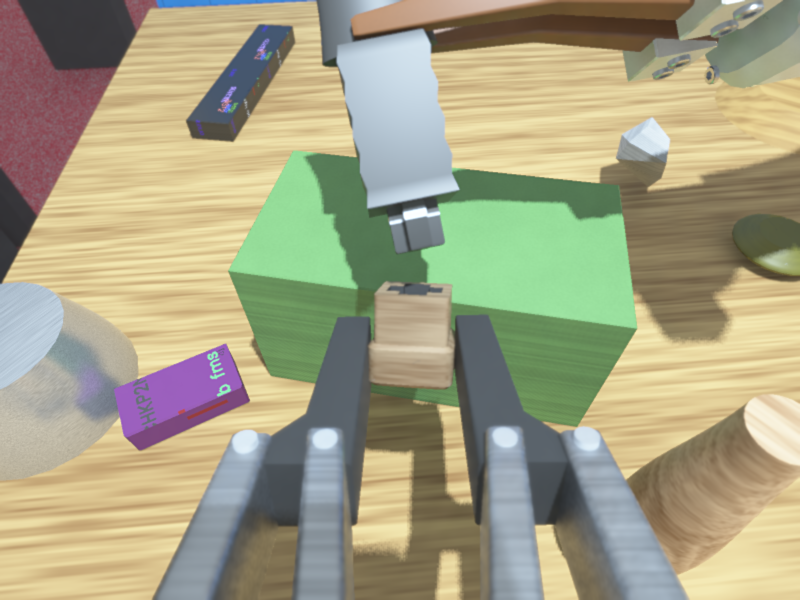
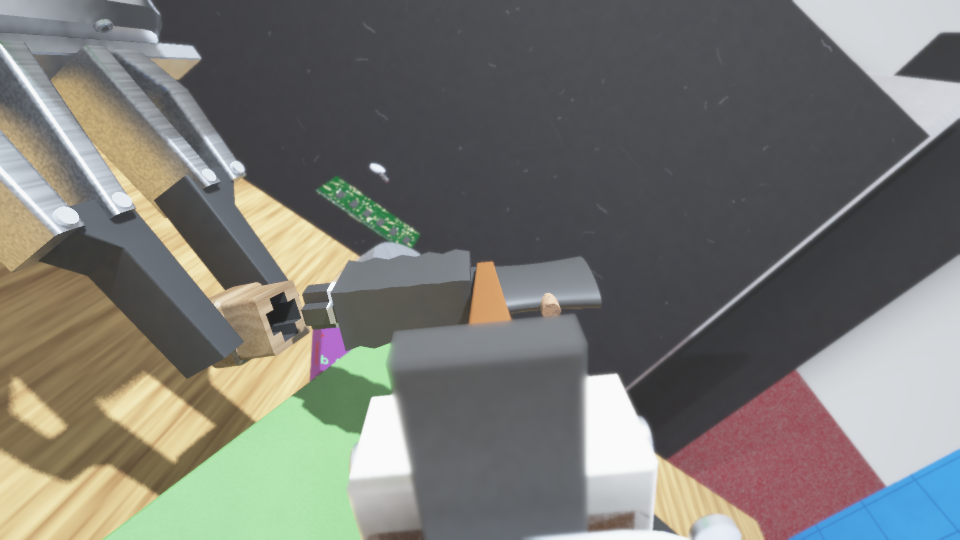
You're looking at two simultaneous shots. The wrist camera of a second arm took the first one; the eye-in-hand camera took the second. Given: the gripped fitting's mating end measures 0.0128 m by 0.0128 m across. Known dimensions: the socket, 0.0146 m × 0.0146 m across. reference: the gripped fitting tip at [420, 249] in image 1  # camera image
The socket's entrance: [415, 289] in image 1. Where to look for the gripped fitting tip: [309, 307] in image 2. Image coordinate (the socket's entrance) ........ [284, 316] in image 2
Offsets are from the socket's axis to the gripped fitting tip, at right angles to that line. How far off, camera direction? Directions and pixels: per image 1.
1.9 mm too close to the camera.
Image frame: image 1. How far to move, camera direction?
1.9 mm away from the camera.
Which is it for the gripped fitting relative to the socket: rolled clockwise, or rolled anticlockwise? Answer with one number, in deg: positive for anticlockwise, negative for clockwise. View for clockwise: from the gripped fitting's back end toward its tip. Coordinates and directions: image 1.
11
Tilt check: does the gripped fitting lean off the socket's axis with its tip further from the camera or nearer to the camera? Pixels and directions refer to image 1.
Nearer
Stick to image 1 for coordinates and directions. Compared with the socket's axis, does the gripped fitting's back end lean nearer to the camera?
No
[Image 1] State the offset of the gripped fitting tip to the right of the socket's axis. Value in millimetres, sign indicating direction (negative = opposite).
1.1
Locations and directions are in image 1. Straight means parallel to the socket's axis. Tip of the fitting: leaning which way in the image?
Right
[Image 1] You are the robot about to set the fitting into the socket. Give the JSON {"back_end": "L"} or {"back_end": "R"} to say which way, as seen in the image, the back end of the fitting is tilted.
{"back_end": "L"}
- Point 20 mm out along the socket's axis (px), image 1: [416, 213]
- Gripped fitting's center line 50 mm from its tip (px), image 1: [380, 55]
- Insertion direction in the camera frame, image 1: [-0.01, 0.97, 0.22]
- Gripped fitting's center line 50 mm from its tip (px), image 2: [471, 291]
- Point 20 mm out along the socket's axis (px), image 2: [338, 307]
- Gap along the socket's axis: 10.9 mm
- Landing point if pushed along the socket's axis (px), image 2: [280, 312]
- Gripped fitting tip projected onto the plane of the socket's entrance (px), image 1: [419, 290]
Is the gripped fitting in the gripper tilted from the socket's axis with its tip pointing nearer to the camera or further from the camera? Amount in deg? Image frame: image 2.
Nearer, 15 degrees
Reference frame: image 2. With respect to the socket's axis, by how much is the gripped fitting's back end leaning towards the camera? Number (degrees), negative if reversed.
-15
